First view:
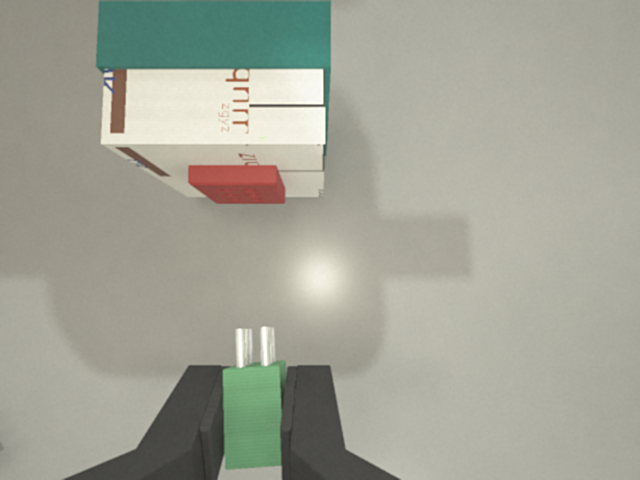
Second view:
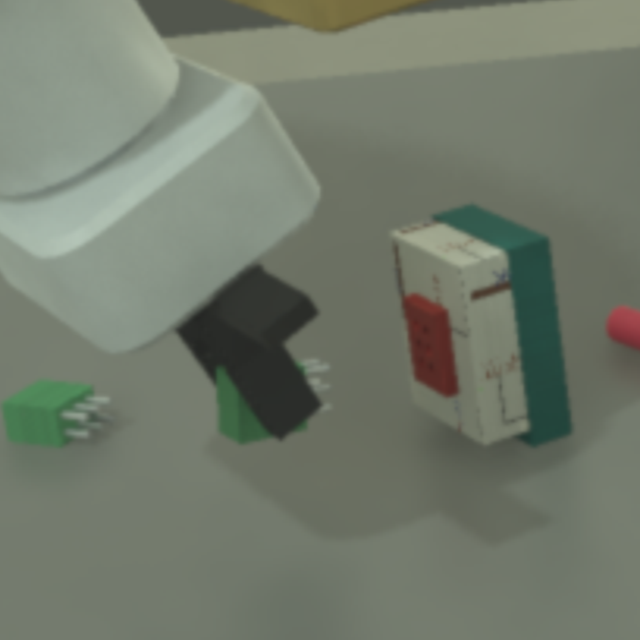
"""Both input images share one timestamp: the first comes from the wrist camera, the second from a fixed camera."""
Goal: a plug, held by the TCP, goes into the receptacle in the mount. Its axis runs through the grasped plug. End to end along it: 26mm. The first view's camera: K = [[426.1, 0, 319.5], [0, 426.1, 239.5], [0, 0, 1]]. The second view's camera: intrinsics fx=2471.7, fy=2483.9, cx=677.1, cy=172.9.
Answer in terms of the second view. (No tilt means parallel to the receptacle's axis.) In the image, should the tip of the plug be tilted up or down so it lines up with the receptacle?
up

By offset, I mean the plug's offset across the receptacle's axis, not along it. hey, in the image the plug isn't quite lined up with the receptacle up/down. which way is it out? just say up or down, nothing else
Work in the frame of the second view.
down

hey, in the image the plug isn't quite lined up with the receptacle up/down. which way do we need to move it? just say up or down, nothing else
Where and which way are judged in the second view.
up

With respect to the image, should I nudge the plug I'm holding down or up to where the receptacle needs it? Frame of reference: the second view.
up

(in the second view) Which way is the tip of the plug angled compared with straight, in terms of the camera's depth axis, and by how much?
Away from the camera, 6°

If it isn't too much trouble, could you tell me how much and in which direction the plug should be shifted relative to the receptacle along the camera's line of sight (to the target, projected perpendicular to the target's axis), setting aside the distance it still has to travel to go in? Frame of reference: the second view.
3.2 mm away from the camera
